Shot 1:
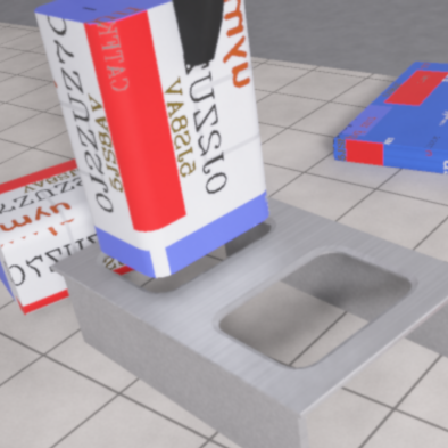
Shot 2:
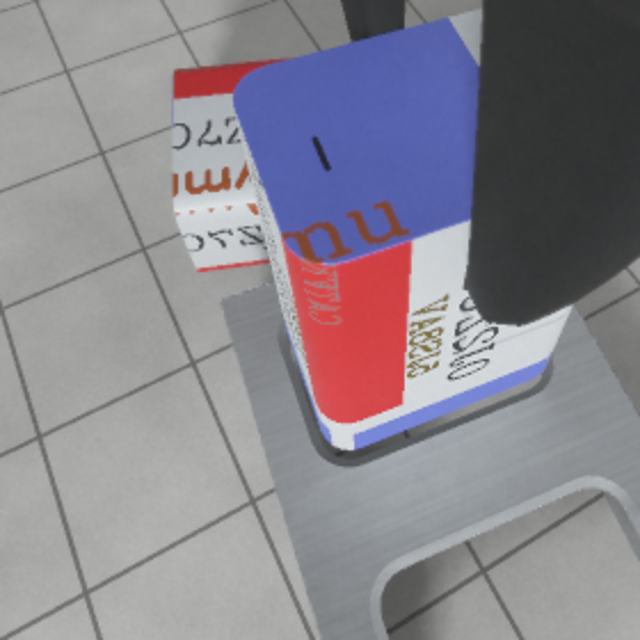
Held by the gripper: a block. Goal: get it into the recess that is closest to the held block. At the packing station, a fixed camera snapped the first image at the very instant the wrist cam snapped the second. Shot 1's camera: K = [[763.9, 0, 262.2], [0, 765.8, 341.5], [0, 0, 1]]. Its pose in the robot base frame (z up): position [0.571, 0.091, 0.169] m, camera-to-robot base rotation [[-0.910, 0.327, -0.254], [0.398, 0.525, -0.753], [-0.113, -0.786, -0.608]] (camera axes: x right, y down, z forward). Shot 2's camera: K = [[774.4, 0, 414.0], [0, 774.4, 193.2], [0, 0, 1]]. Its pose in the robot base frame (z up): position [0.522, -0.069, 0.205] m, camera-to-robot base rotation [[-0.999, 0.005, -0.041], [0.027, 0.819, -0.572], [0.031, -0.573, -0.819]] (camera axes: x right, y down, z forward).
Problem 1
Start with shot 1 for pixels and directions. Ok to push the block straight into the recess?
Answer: Yes. It's lined up and straight, so push it straight in.
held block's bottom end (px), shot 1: (185, 230)
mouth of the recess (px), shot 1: (187, 241)
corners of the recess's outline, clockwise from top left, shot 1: (93, 259), (209, 197), (279, 224), (160, 295)
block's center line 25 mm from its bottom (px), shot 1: (172, 164)
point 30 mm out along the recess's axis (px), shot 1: (171, 163)
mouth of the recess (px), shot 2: (414, 346)
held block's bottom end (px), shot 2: (416, 339)
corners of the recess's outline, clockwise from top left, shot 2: (278, 317), (485, 245), (556, 377), (330, 468)
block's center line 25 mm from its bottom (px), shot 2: (420, 288)
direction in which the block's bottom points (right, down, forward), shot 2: [-0.03, 0.57, 0.82]
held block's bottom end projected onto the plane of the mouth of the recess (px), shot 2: (415, 347)
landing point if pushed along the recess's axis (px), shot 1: (188, 241)
